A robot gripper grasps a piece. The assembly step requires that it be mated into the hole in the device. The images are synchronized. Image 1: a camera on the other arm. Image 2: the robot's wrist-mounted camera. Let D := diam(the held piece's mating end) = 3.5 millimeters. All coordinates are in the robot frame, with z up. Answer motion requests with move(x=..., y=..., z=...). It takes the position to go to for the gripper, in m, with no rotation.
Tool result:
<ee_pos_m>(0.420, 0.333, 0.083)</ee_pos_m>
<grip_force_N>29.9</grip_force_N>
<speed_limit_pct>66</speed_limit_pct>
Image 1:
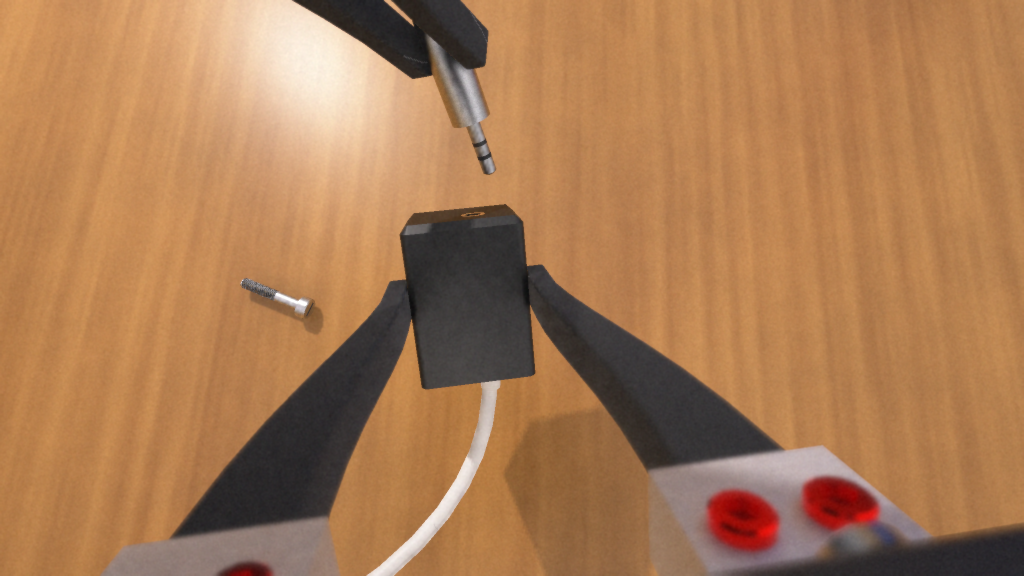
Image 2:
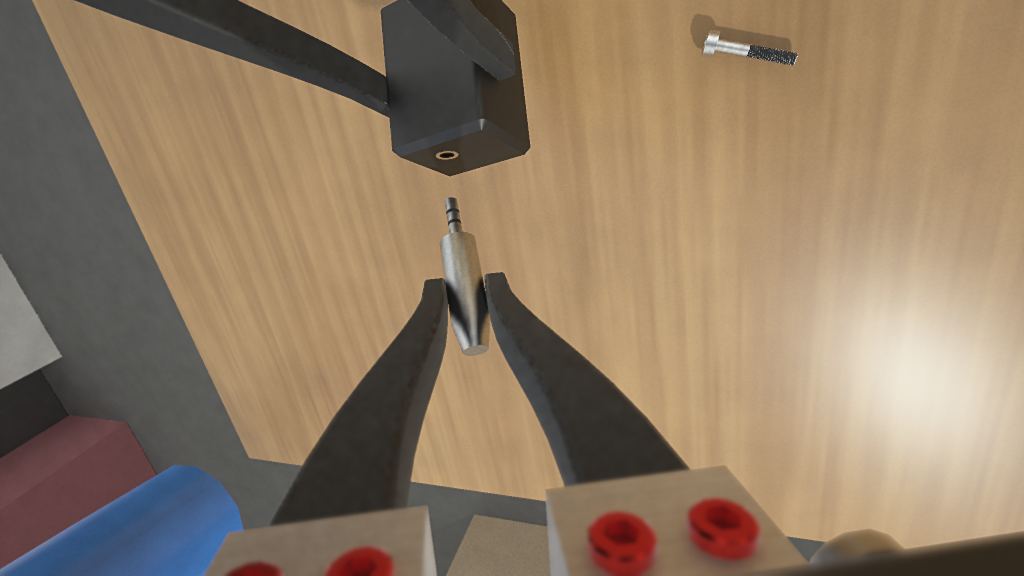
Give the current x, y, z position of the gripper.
(0.420, 0.333, 0.083)

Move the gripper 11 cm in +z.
move(x=0.420, y=0.333, z=0.193)
